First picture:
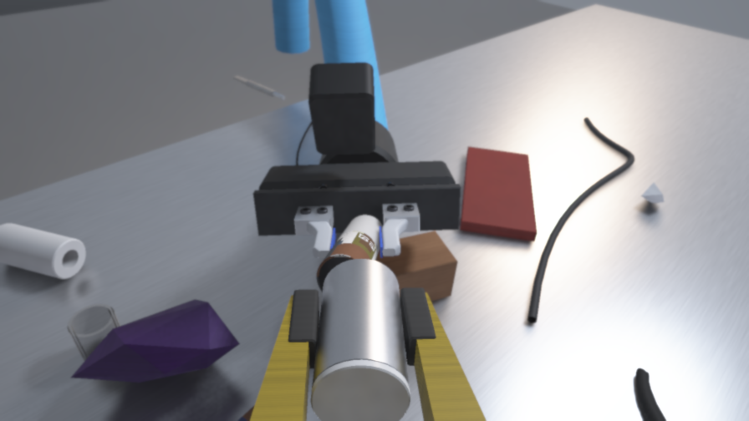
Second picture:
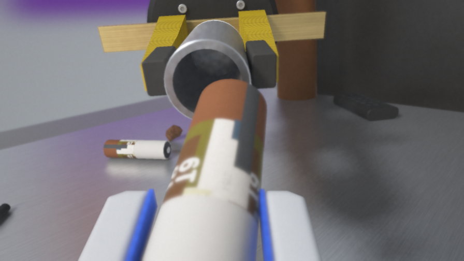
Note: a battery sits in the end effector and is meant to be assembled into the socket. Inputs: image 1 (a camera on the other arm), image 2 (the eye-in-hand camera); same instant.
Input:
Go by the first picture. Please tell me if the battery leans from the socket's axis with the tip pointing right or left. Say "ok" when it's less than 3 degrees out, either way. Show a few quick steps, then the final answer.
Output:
Tip at (340, 278)
50 mm back along its center line: (361, 241)
If it were straight, that would be at (345, 211)
The difference has a component of 17.2 px right
At about 2.19 px/mm, that's 17.2 / 2.19 = 7.9 mm
Its tail end leans asin(7.9 / 50) = 9° that way, so its tip points left
So: Left
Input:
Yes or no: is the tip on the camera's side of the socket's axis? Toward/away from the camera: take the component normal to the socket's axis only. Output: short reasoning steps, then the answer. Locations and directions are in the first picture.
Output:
The first picture: tip at (340, 278), socket at (361, 289)
The second picture: tip at (232, 106), socket at (207, 84)
Let g be the gap along the axis, d the offset away from the first picture's camera, and s the offset to the right in the first picture
s ≈ -7.2 mm
In the first picture it looks 3.8 mm out along the axis: 0.62 g - 0.78 d - 0.03 s = 3.8
In the second picture it looks 4.2 mm out along the axis: 0.32 g + 0.89 d + 0.31 s = 4.2
Solving: g = 10.2 mm, d = 3.5 mm
So: No
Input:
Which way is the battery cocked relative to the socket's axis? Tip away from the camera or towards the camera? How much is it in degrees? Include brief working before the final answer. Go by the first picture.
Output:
Tip at (340, 278)
50 mm back along its center line: (361, 241)
If it were straight, that would be at (345, 211)
The difference has a component of 26.2 px away from the camera
At about 1.87 px/mm, that's 26.2 / 1.87 = 14.0 mm
Its tail end leans asin(14.0 / 50) = 16° that way, so its tip points towards the camera
So: Towards, 16 degrees
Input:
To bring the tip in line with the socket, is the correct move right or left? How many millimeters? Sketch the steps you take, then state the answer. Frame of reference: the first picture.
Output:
Tip at (340, 278), socket at (361, 289)
Gap along the axis ≈ 10.2 mm
Pushed straight in, it lands at (339, 296)
Its miss has a component of 21.1 px left
Scale that way ≈ 2.92 px/mm
Offset = 21.1 / 2.92 = 7.2 mm
So: Right, 7.2 mm
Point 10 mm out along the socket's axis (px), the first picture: (361, 271)
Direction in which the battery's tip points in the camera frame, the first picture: [-0.12, 0.21, -0.97]
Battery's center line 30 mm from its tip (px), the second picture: (212, 204)
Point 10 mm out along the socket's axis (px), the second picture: (204, 96)
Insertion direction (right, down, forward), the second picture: [0.00, -0.46, 0.89]
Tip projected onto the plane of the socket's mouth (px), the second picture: (232, 93)
